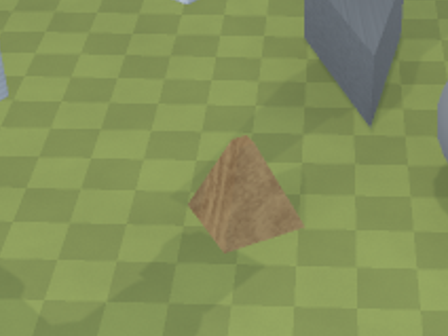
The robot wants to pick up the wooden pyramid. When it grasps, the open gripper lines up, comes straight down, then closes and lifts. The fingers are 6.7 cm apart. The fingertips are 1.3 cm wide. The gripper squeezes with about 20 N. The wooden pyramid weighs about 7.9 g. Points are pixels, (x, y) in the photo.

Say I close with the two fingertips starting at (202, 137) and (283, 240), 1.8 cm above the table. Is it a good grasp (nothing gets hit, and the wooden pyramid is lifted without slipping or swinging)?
Yes
